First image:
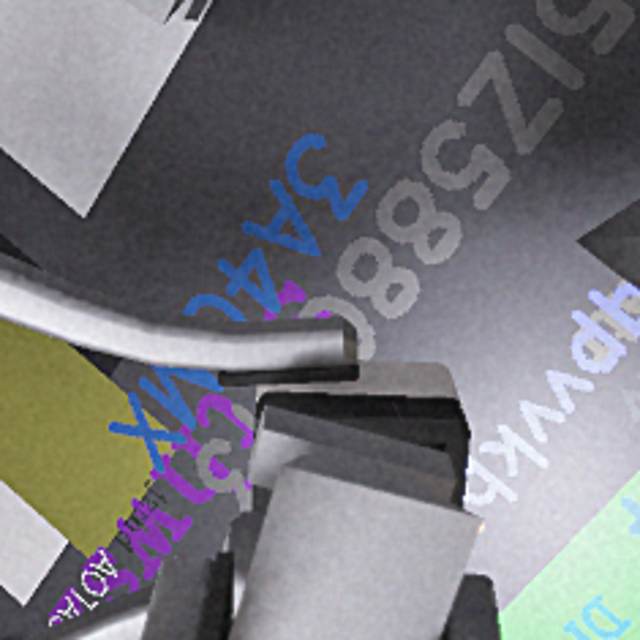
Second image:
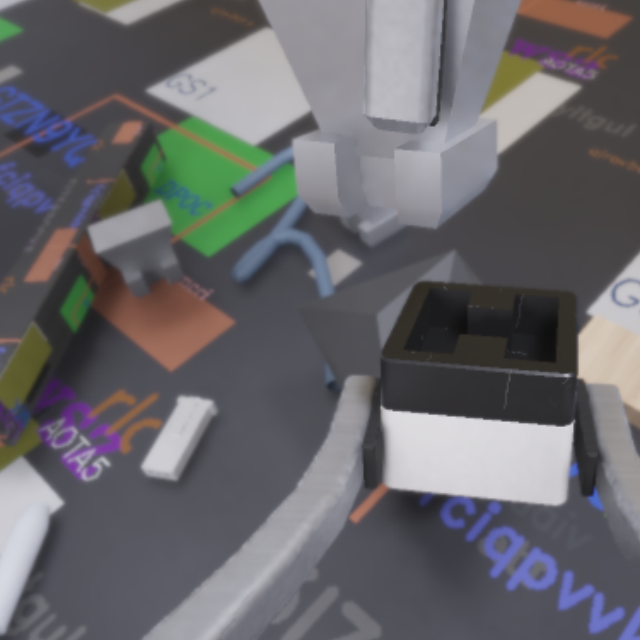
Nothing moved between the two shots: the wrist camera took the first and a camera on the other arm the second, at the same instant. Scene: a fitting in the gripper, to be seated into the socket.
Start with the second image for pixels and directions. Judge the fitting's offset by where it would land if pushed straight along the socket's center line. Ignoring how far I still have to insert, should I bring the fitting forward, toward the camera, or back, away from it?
I should bring it back.
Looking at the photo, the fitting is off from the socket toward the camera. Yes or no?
Yes
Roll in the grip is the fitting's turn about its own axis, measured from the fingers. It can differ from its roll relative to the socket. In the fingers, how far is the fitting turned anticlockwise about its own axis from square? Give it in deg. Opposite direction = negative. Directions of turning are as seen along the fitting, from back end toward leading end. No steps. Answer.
-14
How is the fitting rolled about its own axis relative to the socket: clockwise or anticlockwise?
Clockwise
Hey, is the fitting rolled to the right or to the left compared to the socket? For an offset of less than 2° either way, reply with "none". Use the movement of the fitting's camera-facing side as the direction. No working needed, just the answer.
Left
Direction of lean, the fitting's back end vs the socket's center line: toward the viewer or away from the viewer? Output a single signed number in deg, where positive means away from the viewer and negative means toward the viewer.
0
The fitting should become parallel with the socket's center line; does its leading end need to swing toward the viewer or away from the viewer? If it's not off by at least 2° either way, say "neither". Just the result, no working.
neither
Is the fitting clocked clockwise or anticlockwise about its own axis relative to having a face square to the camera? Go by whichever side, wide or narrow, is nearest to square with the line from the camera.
Clockwise
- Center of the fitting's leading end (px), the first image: (330, 501)
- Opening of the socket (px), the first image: (357, 515)
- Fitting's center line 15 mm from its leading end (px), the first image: (332, 559)
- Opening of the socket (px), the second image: (486, 321)
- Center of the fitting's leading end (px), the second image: (403, 200)
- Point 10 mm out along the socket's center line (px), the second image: (488, 266)
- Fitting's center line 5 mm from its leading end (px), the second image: (402, 168)
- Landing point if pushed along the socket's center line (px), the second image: (405, 329)
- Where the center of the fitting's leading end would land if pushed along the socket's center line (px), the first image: (326, 431)
